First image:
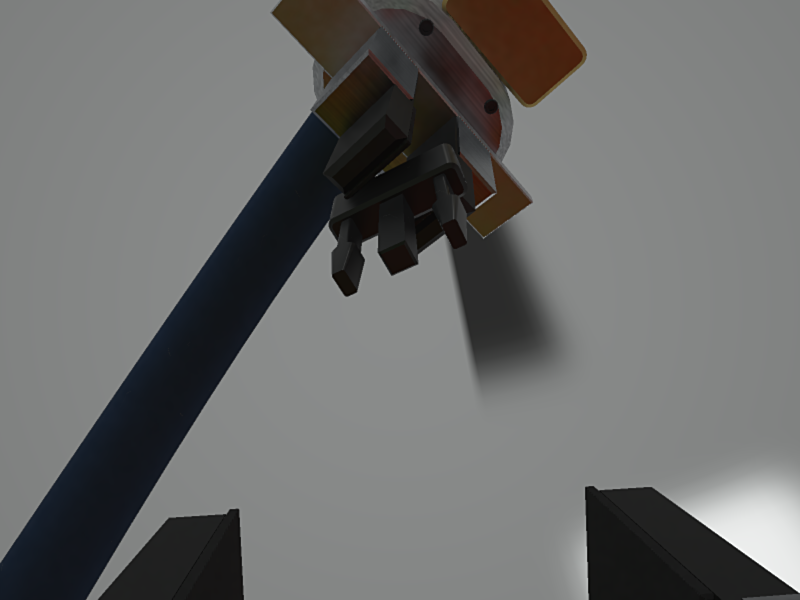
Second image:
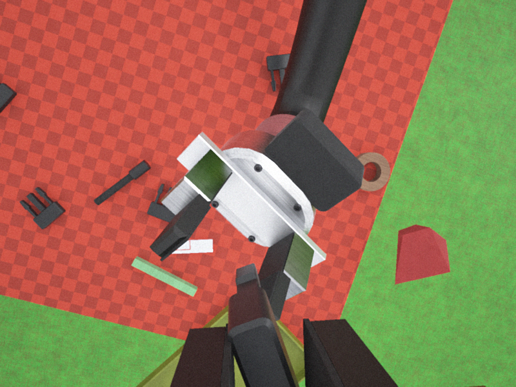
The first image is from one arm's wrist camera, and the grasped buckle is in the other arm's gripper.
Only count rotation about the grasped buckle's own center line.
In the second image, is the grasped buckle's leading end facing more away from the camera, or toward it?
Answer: Away
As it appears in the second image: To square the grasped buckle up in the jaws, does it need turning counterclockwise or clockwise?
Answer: Clockwise
